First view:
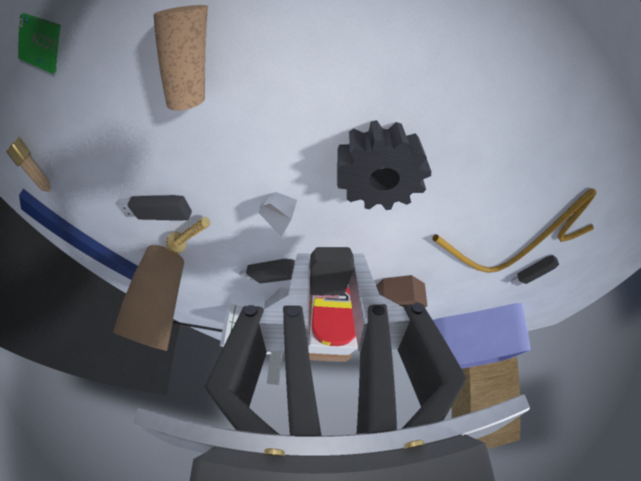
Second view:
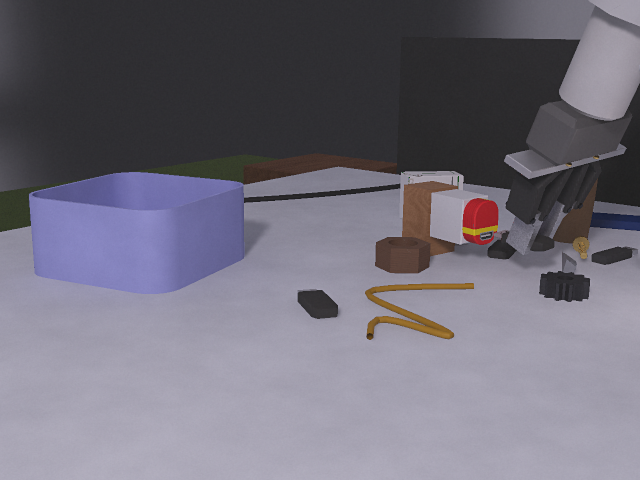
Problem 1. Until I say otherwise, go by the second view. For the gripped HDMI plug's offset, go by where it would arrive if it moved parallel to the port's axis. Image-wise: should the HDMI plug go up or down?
Down

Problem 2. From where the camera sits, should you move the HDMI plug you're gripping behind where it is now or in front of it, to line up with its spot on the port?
In front

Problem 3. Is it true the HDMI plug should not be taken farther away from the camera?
Yes
